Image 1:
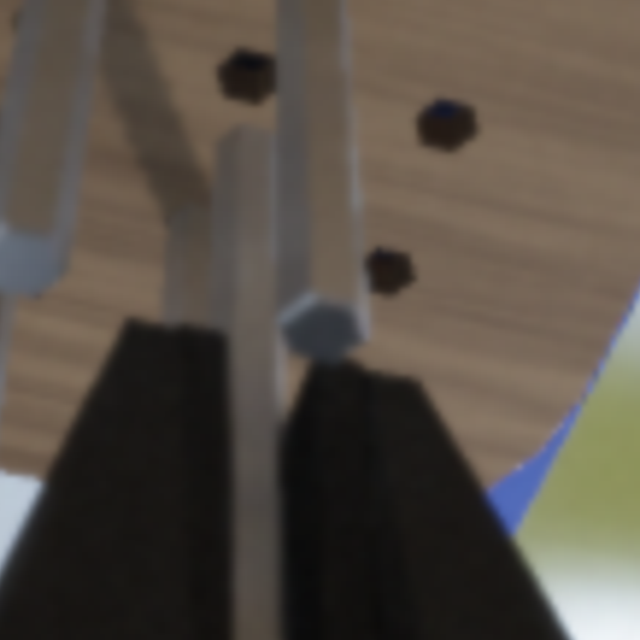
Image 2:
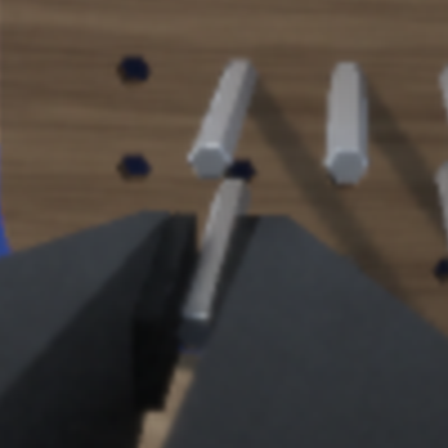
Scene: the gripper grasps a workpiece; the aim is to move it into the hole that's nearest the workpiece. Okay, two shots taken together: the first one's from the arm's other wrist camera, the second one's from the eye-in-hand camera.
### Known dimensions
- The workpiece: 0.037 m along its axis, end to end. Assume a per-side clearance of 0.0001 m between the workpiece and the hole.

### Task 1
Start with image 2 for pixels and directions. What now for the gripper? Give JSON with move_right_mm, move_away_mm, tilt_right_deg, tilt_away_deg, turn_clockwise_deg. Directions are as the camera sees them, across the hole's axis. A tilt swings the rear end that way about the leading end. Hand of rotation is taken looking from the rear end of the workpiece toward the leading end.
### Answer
{"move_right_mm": 0.0, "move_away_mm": -0.1, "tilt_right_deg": 0, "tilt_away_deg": 0, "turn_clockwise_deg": 0}
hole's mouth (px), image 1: (248, 77)
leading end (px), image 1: (248, 148)
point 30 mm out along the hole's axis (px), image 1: (245, 472)
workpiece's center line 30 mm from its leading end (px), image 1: (245, 595)
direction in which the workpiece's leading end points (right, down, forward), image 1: [-0.08, -0.57, 0.82]
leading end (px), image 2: (234, 192)
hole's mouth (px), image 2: (239, 173)
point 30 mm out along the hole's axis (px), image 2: (213, 270)
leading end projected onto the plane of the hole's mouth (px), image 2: (239, 173)
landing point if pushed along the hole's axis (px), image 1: (249, 75)
